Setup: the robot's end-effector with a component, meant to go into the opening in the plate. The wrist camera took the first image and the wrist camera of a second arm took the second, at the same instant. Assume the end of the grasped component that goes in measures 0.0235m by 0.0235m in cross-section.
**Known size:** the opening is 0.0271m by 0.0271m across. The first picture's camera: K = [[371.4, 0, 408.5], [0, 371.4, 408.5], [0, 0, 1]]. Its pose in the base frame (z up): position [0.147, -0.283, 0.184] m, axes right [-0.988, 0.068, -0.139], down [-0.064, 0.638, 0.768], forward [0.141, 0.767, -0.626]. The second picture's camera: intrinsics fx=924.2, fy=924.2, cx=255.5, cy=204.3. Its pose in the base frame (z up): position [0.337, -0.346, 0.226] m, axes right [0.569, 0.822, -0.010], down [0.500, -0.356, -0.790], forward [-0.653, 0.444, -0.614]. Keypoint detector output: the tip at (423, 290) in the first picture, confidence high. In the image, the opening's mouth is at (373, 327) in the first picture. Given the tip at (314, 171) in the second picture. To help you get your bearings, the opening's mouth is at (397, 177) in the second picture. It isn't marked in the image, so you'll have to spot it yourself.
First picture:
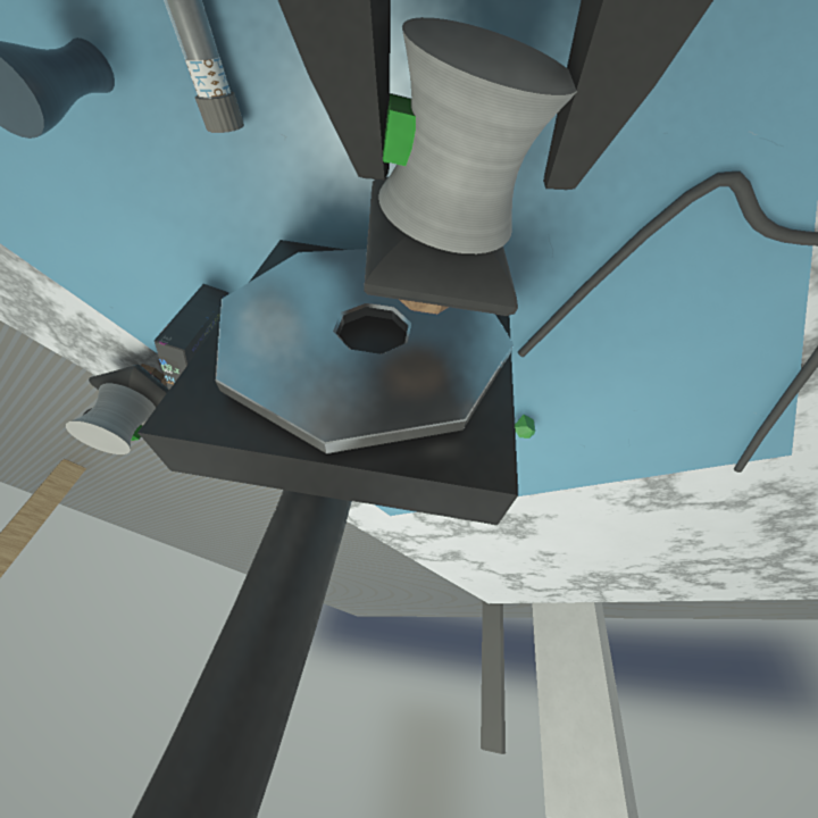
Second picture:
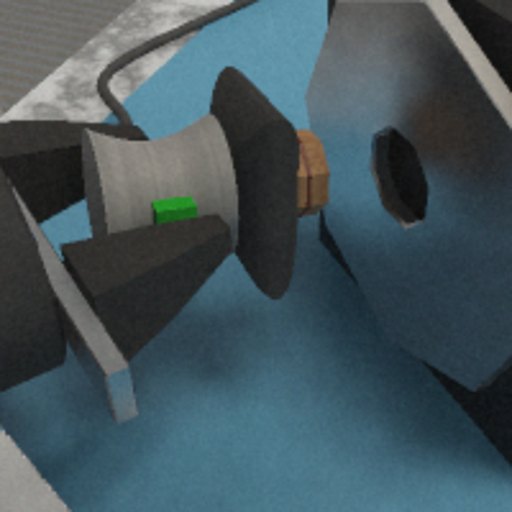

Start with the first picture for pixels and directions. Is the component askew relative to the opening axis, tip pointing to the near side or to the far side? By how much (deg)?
far side, 5°
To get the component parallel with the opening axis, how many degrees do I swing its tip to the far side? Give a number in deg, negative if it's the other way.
-5
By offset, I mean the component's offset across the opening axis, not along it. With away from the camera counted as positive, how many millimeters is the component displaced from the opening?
1.4 mm
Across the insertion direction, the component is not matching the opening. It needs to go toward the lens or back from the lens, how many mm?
Toward the lens, 1.4 mm.
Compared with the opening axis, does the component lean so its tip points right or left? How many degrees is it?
left, 7°
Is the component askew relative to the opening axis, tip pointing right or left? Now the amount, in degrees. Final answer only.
left, 7°
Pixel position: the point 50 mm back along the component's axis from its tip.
(469, 132)
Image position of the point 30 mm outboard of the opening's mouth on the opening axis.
(373, 255)
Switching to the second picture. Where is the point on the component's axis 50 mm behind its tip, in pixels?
(148, 195)
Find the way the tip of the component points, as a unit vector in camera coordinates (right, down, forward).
[0.95, -0.14, 0.28]
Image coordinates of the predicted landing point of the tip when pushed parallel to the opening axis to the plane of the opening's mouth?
(364, 156)
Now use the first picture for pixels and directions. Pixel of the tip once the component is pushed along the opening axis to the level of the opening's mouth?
(418, 328)
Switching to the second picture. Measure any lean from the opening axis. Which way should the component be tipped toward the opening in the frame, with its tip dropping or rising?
rising
